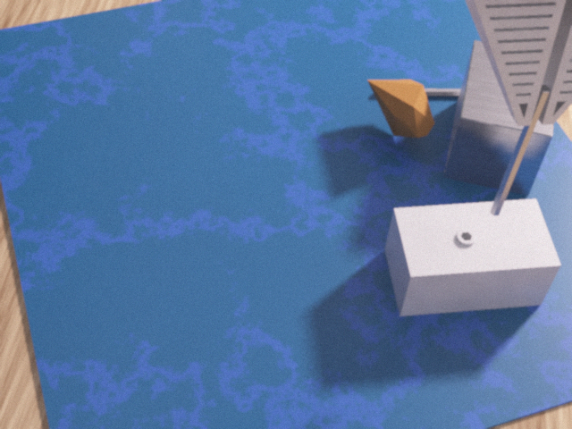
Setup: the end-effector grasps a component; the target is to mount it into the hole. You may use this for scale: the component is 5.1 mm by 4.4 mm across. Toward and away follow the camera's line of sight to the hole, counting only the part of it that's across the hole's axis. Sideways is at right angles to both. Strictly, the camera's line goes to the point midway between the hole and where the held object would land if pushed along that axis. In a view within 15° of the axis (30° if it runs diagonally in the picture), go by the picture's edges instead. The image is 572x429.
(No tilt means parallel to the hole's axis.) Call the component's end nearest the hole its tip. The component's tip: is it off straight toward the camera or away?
Toward, by 2°.
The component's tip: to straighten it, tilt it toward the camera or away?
Away, by 2°.
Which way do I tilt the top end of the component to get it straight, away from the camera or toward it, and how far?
Toward the camera, 2 degrees
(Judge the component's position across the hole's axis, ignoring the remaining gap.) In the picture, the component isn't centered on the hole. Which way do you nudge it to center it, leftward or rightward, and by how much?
Leftward, 9 mm
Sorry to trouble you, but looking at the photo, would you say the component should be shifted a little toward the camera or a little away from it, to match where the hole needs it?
away
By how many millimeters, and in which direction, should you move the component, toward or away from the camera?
3 mm away from the camera
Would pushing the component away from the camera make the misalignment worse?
No
